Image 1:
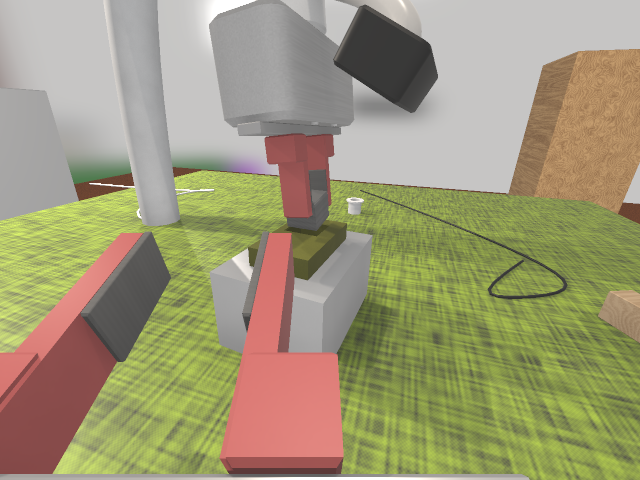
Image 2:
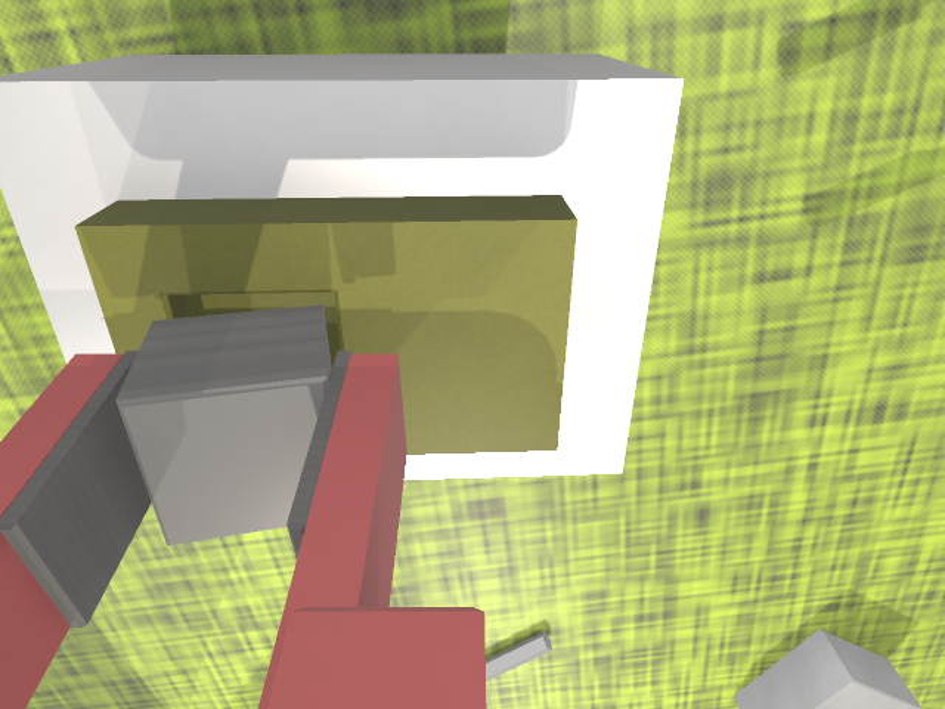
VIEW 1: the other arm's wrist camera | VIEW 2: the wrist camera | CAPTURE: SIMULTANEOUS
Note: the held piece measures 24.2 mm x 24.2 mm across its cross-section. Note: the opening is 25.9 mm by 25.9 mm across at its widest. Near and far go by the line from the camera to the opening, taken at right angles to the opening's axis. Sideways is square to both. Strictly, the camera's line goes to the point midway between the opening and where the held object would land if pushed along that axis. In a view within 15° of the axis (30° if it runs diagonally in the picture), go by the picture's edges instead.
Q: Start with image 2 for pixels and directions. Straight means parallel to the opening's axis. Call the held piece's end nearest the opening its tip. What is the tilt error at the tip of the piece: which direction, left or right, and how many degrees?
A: Left, 10°
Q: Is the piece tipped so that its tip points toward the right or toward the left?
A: Its tip points toward the left.
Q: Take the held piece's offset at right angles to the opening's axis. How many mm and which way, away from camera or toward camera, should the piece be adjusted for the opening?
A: 1 mm away from the camera.
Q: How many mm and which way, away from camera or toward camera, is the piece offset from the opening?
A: 1 mm toward the camera.
